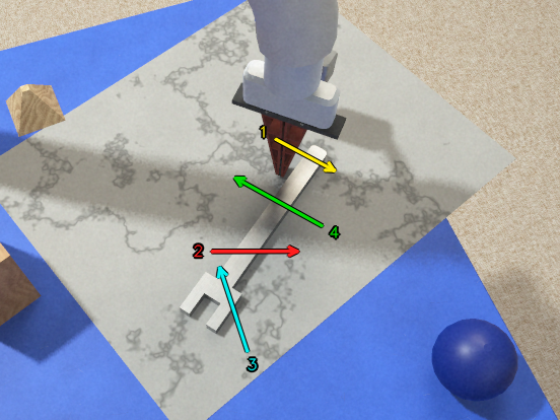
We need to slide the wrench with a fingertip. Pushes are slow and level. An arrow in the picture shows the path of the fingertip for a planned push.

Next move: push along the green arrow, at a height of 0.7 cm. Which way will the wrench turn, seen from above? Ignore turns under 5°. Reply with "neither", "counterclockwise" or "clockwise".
counterclockwise
